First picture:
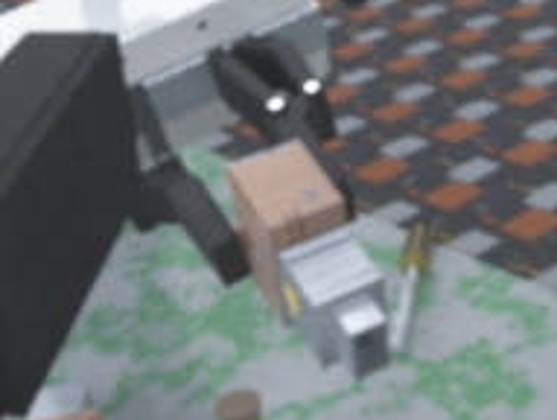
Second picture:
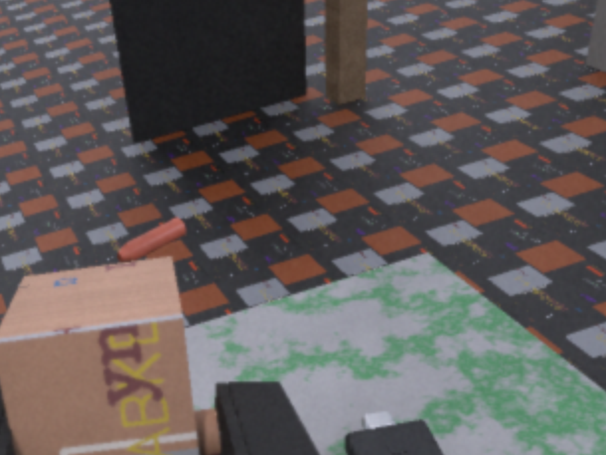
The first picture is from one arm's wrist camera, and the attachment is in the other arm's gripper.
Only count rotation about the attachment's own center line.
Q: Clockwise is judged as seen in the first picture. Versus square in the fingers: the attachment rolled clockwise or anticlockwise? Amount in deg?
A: 8° clockwise
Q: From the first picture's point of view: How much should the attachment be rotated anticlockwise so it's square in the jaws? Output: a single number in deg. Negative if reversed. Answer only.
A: 8
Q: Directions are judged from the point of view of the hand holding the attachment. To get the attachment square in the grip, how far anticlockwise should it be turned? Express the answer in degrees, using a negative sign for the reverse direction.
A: -8
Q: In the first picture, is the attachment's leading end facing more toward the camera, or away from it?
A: Toward
